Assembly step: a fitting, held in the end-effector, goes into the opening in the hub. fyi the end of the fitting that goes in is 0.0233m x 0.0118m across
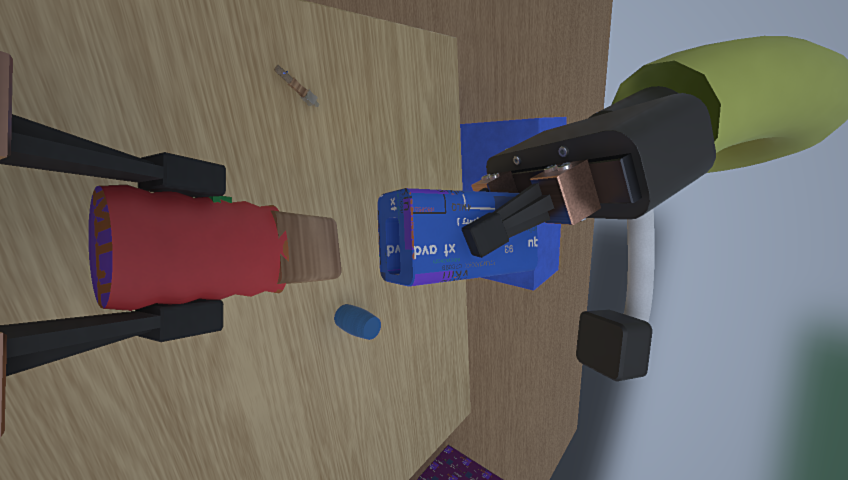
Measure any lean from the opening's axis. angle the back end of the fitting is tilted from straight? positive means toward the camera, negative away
+29°
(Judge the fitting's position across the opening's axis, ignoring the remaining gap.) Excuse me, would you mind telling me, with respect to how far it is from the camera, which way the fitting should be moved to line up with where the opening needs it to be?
Nearer the camera
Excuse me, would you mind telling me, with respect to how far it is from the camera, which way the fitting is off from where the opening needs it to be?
Too far from the camera
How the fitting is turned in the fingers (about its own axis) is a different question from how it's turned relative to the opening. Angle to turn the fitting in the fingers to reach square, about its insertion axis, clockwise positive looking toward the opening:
+9°
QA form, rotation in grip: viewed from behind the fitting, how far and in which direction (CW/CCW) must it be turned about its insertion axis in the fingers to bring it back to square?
9° CW
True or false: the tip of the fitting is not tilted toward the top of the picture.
True
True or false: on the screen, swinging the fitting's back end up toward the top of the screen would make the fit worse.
True
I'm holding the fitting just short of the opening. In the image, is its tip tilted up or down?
Down
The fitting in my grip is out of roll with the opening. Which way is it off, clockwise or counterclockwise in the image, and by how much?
Counterclockwise, by 9°.
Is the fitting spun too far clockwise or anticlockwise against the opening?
anticlockwise
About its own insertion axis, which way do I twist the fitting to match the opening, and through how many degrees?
Clockwise, through 9 degrees.
